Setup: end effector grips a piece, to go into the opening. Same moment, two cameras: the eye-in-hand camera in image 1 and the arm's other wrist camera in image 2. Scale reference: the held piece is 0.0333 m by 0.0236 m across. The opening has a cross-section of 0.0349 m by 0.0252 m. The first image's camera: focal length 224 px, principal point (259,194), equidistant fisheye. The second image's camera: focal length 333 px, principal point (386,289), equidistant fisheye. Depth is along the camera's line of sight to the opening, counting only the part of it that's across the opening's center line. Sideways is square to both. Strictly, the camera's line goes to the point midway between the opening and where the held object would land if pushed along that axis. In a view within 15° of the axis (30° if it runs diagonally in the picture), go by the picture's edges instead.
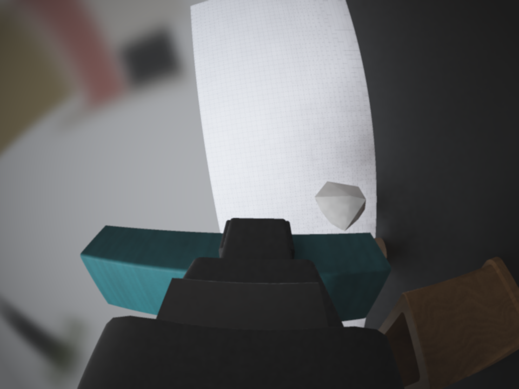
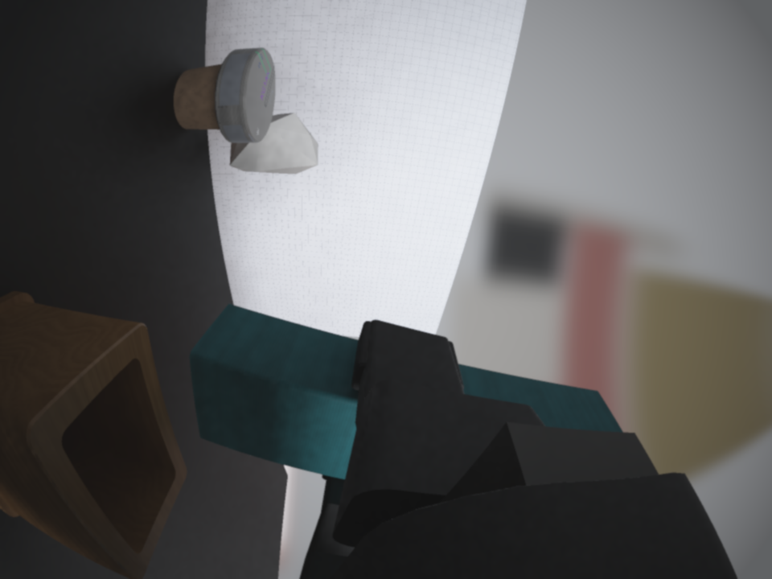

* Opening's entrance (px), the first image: (395,358)
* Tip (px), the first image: (368,277)
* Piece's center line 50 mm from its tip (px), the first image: (253,281)
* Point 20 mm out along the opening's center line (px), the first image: (343,368)
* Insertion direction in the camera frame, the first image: [0.98, -0.10, -0.15]
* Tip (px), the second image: (212,373)
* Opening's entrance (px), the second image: (131,463)
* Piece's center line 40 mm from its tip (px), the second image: (352,413)
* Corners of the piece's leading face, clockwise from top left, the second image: (230,301), (228,386), (200,439), (189,353)
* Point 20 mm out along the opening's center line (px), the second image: (223,487)
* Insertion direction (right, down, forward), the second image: [-0.99, -0.08, -0.10]
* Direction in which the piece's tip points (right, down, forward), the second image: [-0.96, -0.26, -0.11]
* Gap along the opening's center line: 4 mm
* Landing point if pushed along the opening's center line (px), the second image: (201,371)
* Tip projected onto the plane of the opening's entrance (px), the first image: (375,275)

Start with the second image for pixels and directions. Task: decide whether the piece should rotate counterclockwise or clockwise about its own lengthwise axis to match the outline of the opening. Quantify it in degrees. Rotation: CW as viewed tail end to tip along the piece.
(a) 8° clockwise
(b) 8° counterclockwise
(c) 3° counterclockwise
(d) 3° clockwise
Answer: a

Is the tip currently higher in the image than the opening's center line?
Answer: Yes

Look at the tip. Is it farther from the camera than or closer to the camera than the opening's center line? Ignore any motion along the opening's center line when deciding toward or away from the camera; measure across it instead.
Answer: Farther

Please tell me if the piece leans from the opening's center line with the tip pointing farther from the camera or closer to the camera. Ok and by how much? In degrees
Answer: Closer, 5°

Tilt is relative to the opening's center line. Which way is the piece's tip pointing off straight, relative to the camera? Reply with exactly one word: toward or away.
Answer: toward
